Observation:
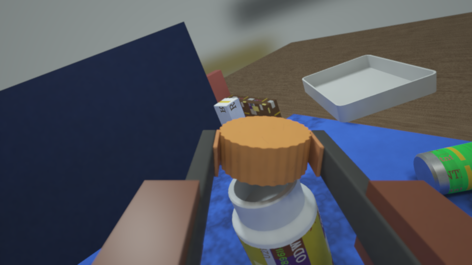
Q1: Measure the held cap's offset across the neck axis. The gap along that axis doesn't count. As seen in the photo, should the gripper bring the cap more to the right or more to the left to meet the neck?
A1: It should bring it more to the left.
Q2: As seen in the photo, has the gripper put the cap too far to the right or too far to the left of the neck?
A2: It has put it too far to the right.
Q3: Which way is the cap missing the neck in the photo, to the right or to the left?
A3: It's missing it to the right.
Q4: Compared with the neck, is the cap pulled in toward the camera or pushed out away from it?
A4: Pulled in
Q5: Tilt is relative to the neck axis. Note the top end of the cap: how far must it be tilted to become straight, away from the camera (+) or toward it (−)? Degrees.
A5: -2°
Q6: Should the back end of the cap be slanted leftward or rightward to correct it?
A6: It should be slanted leftward.
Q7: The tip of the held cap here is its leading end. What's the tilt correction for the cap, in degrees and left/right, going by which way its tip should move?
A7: 20° right
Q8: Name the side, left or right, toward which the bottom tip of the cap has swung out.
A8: left
